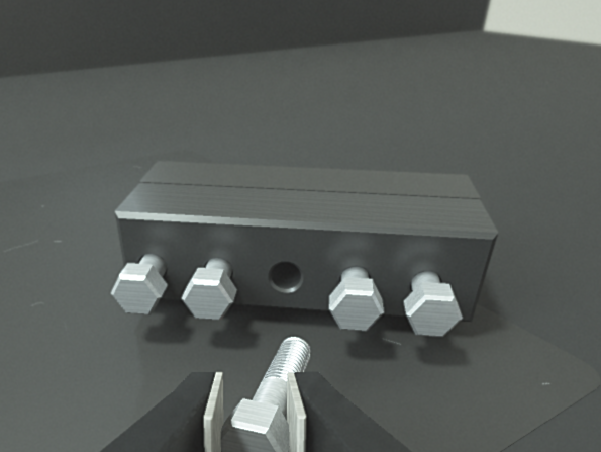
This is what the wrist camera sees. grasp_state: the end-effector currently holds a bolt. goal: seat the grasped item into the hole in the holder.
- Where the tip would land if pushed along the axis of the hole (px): (303, 284)
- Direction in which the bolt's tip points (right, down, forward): [0.30, -0.51, 0.81]

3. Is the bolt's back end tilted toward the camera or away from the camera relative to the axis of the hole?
Toward

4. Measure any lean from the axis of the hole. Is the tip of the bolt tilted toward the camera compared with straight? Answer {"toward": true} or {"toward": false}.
{"toward": false}
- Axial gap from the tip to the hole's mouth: 41.0 mm
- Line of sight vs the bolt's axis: 34 degrees

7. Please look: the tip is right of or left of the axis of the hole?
Right

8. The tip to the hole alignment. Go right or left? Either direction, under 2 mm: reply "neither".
Left
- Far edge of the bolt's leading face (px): (293, 362)
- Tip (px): (295, 350)
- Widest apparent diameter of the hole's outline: 30 px
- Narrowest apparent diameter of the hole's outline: 27 px
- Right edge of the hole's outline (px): (300, 279)
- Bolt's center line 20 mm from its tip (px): (278, 387)

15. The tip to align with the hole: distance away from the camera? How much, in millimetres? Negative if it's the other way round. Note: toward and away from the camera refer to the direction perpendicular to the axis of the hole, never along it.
-1.9

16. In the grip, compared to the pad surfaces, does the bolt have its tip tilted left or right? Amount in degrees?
18 degrees right

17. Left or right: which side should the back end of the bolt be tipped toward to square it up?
Right

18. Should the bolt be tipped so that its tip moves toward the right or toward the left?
Its tip should move toward the left.
